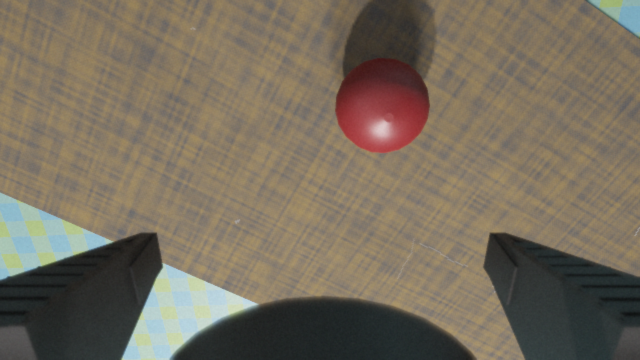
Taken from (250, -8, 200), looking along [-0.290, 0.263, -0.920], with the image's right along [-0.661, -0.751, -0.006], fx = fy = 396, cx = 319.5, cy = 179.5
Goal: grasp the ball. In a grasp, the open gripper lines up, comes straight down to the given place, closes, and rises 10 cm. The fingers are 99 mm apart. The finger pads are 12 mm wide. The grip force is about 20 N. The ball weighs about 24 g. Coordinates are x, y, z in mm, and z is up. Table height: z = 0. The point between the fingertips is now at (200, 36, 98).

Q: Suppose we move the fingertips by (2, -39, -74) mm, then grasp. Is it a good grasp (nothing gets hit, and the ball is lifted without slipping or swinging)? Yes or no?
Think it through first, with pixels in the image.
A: Open fingertips: (274, 107) and (495, 106)
Their height above the table: 24 mm
Way in: clear.
The fingers overlap it by 18 mm from their tips.
Width at the pads: 40 mm
Once gripped, the pads press on it about 10° from head-on.
Weight: about 24 g
Center of mass: (381, 106), 0 mm horizontally from the middle of where it's gripped
The pads can hold that.
Answer: Yes

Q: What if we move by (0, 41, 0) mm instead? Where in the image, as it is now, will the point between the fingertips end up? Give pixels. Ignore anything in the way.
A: (229, 319)

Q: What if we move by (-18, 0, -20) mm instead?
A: (355, 251)

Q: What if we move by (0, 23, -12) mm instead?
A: (274, 268)

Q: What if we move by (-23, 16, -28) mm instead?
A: (328, 270)
